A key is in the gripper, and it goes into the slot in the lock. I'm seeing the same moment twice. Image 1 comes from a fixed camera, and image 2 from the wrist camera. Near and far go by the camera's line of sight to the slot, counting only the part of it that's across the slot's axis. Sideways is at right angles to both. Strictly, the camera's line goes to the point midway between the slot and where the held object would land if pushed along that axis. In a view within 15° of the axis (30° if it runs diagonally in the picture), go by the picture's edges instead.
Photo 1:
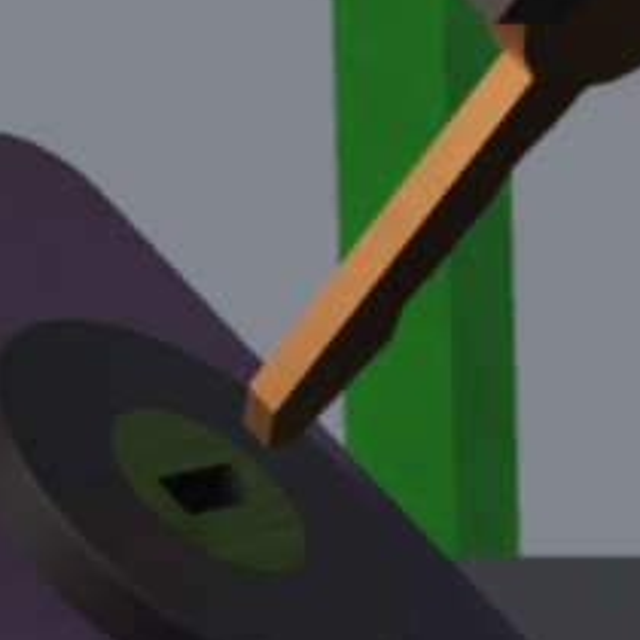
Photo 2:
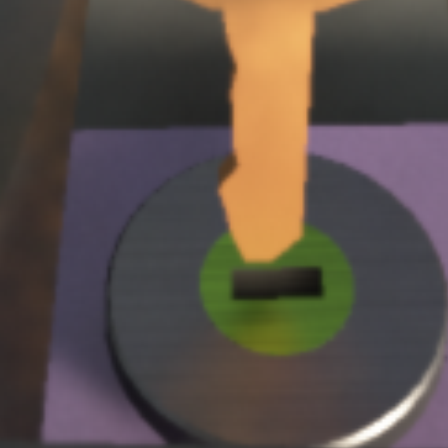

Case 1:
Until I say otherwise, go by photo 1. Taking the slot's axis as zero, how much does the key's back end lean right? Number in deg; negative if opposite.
0
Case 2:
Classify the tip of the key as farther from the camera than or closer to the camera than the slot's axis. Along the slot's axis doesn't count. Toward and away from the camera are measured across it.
farther
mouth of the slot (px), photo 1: (209, 489)
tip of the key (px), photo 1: (265, 434)
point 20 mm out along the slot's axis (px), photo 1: (414, 223)
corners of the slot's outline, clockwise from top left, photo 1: (154, 478), (228, 463), (262, 499), (189, 516)
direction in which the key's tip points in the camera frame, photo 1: [-0.52, 0.70, 0.49]
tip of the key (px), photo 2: (258, 249)
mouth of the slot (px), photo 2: (276, 283)
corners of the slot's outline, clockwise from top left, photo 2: (230, 268), (321, 266), (324, 298), (231, 300)
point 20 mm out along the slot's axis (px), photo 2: (284, 105)
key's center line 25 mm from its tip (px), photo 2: (265, 15)
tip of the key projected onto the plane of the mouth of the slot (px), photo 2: (257, 283)
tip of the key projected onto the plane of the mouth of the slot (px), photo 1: (224, 486)
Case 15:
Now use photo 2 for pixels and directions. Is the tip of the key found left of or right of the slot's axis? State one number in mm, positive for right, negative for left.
-2
